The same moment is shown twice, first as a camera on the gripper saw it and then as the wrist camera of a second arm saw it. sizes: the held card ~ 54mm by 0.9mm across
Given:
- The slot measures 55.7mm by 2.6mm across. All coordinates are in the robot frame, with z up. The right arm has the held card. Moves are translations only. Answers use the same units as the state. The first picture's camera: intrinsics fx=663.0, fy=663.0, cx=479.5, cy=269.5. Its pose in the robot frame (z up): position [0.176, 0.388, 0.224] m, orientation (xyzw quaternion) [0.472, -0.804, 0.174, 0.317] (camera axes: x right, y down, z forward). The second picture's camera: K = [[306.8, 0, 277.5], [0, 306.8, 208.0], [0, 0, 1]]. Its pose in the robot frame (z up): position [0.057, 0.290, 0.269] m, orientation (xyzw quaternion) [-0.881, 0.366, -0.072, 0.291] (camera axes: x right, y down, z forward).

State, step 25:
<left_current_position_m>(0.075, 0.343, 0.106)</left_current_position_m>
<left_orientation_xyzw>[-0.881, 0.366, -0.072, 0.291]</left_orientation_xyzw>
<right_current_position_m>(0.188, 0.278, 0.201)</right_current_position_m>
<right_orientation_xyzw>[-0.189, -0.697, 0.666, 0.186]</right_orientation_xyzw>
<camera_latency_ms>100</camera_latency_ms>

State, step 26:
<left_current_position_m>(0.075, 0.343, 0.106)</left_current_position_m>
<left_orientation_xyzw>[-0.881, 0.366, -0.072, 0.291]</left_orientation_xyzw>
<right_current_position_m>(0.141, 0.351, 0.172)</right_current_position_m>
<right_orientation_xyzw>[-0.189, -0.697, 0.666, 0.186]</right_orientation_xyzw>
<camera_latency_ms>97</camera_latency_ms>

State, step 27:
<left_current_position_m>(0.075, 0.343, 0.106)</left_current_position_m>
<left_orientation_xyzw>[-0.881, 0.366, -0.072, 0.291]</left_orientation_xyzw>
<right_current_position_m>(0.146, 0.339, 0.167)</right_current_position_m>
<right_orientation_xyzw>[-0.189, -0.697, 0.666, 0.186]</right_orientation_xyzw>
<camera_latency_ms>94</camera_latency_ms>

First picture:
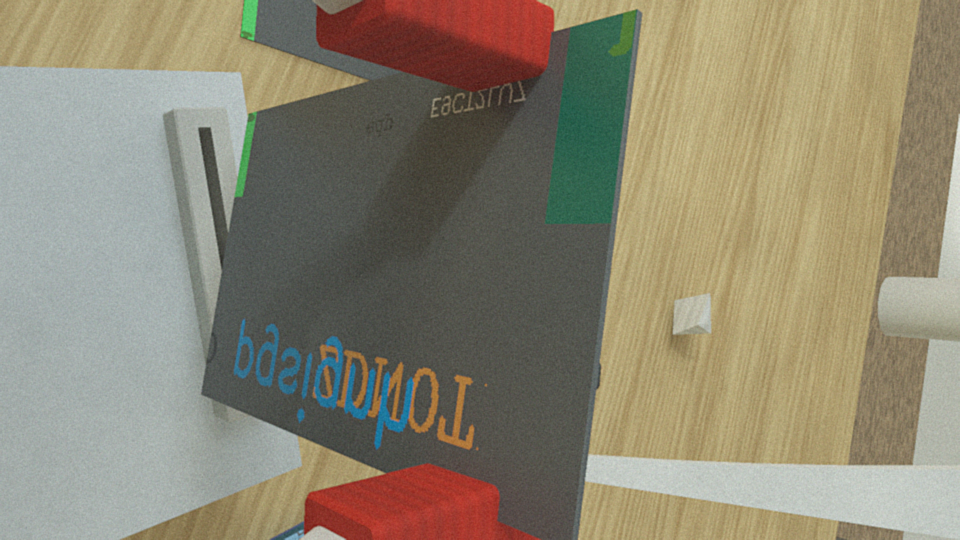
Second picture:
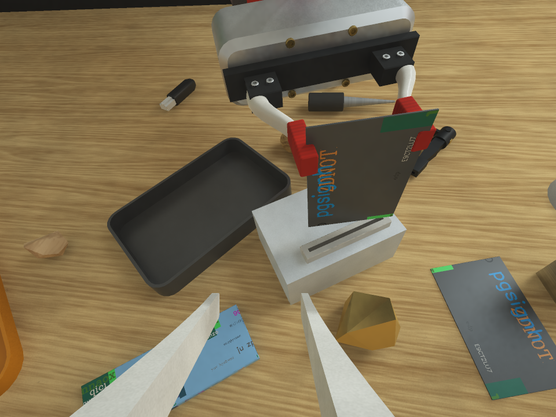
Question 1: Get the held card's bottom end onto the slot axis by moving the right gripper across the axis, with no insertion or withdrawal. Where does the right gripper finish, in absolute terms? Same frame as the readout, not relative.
(0.142, 0.337, 0.167)
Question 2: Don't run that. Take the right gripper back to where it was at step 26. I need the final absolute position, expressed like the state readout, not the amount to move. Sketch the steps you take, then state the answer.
Now at (0.146, 0.339, 0.167)
Move by (-0.005, 0.012, 0.005)
x: 0.146 - 0.005 = 0.141
y: 0.339 + 0.012 = 0.351
z: 0.167 + 0.005 = 0.172
Answer: (0.141, 0.351, 0.172)
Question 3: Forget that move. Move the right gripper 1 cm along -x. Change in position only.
(-0.010, 0.000, 0.000)
